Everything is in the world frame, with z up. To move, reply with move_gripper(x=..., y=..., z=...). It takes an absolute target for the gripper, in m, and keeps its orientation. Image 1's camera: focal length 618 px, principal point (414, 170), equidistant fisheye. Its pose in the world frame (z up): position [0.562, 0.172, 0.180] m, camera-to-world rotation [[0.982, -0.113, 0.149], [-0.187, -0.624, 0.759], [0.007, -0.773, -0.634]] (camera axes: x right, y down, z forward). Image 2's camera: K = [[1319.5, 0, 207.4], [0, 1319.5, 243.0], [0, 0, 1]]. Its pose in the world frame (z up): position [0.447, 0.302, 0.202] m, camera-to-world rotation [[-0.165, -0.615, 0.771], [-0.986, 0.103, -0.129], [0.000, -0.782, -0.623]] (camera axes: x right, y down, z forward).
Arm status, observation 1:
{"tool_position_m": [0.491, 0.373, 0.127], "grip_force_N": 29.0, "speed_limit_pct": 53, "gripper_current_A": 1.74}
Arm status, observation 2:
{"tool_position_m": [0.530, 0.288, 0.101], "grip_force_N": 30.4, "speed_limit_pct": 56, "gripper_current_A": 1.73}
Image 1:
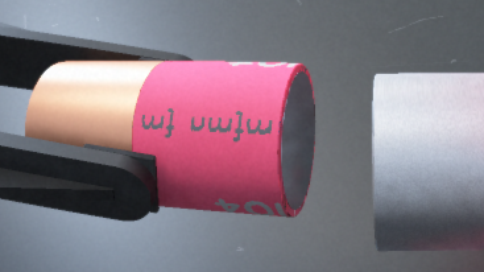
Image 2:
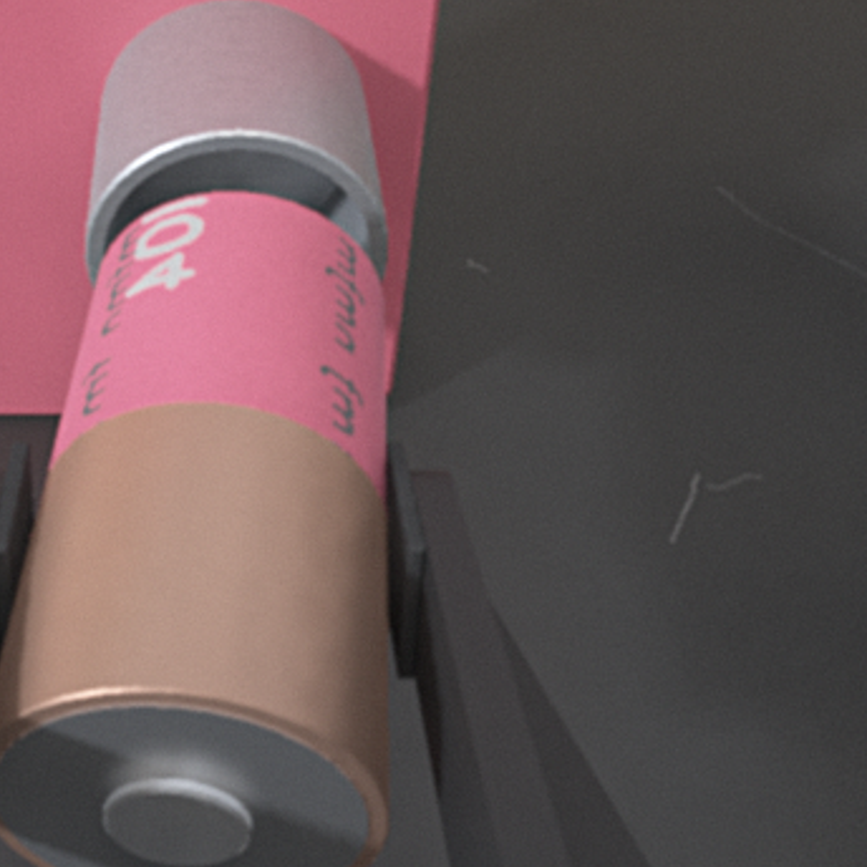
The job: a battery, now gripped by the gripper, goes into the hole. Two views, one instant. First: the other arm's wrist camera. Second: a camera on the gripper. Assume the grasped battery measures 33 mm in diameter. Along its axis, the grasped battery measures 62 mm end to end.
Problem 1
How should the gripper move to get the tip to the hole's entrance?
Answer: move_gripper(x=0.546, y=0.285, z=0.095)
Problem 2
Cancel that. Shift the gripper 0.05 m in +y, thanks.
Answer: move_gripper(x=0.530, y=0.338, z=0.101)
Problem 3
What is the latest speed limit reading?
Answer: 56%
